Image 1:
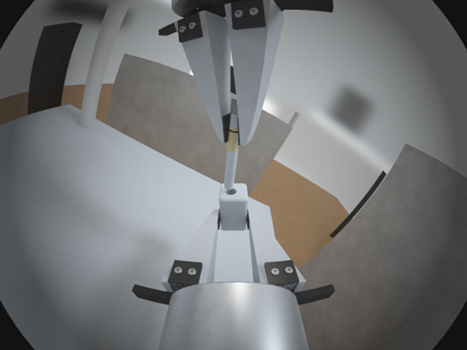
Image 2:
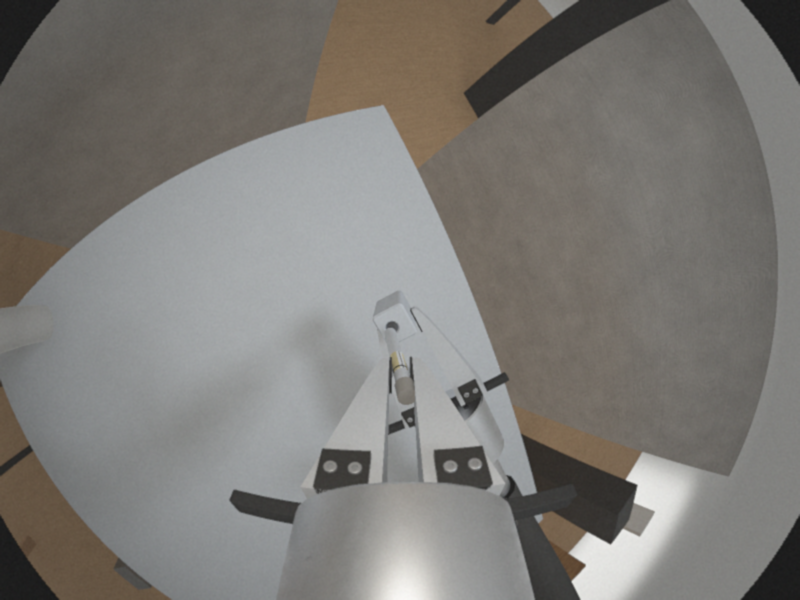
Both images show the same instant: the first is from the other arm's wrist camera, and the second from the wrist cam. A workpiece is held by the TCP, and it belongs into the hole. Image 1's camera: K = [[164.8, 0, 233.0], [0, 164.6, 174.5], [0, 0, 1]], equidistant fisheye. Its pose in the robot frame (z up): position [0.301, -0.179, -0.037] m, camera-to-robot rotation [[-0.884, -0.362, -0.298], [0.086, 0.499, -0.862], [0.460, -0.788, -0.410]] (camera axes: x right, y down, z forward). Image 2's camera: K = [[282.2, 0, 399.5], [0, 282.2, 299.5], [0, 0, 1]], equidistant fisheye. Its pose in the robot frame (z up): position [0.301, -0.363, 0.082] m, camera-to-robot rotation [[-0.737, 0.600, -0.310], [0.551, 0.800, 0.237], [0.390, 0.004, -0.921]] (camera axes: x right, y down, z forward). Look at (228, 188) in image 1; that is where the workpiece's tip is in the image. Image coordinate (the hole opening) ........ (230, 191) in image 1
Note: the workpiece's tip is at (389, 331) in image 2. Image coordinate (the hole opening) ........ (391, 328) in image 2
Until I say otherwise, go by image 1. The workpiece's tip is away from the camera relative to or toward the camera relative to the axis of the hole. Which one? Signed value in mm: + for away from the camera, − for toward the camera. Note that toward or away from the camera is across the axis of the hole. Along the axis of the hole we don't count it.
0

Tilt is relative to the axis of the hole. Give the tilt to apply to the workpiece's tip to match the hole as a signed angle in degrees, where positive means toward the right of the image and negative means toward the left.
+6°

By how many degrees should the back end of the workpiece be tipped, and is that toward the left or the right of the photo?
6°, toward the left.

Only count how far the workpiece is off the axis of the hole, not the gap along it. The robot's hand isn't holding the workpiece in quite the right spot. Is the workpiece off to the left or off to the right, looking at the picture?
It's off to the left.

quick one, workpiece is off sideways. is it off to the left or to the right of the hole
to the left

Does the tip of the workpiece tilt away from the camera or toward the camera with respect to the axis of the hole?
away

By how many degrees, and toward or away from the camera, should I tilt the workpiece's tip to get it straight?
5 degrees, toward the camera.
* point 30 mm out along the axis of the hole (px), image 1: (230, 161)
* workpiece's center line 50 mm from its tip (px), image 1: (234, 136)
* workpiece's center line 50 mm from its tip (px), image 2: (399, 366)
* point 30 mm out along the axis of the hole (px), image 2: (390, 345)
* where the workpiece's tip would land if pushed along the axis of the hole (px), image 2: (389, 329)
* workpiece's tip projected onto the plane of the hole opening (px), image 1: (228, 191)
